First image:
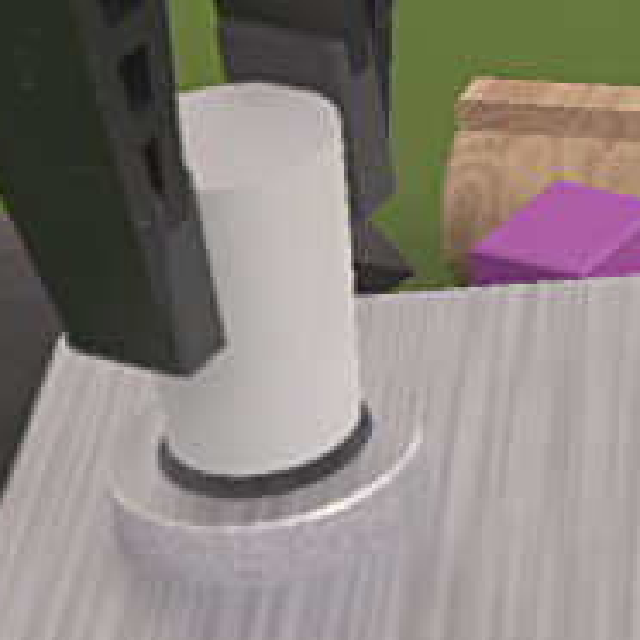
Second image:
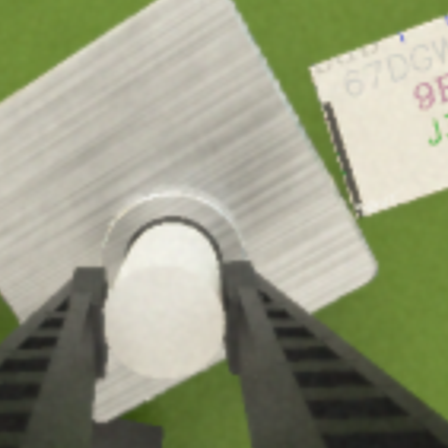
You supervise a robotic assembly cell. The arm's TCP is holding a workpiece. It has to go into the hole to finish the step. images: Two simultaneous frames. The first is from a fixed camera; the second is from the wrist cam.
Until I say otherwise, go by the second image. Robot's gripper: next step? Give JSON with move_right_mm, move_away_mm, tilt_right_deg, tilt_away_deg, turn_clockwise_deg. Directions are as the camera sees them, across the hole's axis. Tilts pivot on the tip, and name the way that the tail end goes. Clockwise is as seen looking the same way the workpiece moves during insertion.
{"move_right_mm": 0.0, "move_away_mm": 0.1, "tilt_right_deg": 0, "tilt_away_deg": 0, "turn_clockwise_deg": 0}
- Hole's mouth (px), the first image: (265, 438)
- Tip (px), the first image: (263, 421)
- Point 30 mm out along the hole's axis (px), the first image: (227, 168)
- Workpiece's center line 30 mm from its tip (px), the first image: (225, 150)
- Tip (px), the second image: (172, 266)
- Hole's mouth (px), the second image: (172, 264)
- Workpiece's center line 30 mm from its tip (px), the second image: (163, 319)
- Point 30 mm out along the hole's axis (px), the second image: (164, 316)
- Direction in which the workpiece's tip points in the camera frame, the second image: [0.06, -0.37, 0.93]
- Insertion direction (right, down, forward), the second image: [0.06, -0.37, 0.93]
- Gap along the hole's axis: 2 mm
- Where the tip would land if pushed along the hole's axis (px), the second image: (173, 263)
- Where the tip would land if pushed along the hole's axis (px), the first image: (266, 438)
